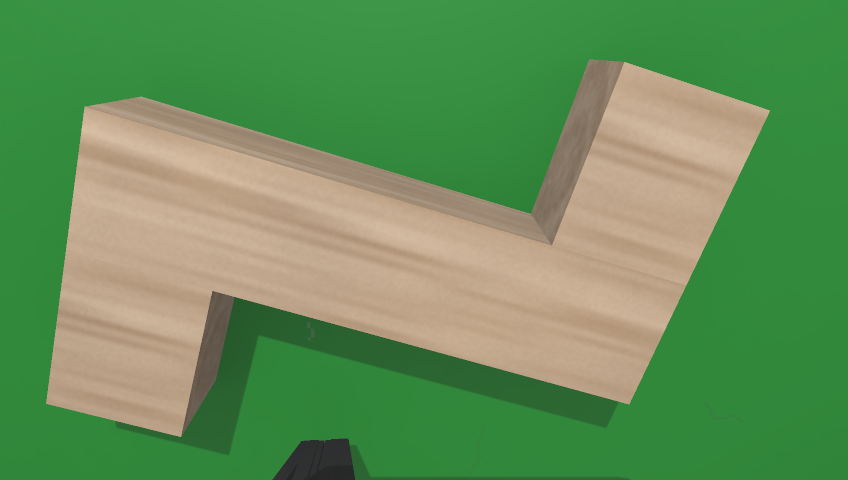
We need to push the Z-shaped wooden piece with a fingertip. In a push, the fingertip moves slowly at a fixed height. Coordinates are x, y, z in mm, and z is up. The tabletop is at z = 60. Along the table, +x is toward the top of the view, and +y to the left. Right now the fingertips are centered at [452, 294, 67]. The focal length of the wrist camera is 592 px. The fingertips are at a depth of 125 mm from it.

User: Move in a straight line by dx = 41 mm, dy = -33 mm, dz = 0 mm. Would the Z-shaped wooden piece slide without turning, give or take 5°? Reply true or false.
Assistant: false

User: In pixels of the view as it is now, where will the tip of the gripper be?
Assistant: [489, 269]
